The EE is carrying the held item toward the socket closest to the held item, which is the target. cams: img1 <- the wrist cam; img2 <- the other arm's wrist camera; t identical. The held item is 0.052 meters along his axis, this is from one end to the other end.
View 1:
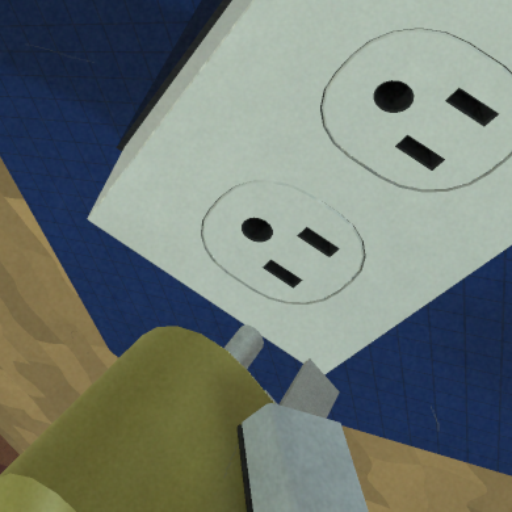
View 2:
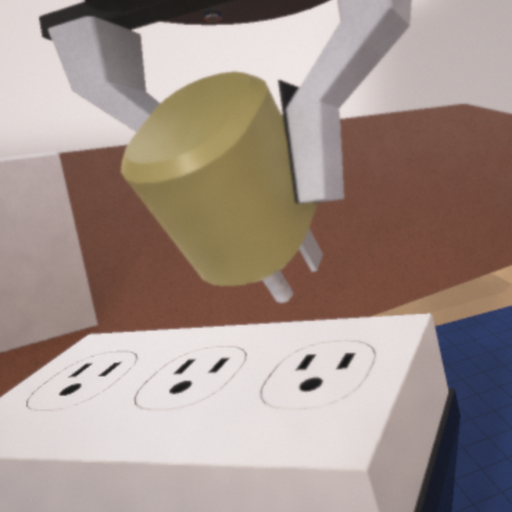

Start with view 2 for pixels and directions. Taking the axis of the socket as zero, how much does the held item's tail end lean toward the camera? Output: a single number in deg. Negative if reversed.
20.4
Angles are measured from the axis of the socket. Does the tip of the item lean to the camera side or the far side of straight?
It leans to the far side, by 20.4°.
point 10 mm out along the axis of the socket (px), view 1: (276, 281)
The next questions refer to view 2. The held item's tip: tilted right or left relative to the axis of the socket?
right
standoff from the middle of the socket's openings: 28 mm
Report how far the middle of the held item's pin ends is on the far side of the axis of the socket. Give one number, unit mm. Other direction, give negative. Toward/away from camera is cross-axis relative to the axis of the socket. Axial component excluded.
2
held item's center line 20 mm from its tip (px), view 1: (220, 449)
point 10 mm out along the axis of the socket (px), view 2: (309, 341)
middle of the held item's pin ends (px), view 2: (291, 279)
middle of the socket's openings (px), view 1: (279, 245)
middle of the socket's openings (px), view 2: (319, 371)
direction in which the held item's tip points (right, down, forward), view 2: [0.28, 0.68, 0.67]
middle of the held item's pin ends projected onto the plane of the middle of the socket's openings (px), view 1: (287, 246)
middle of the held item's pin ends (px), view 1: (276, 365)
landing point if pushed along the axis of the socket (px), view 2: (318, 369)
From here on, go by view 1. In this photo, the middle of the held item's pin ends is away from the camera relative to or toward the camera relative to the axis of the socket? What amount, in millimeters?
0 mm
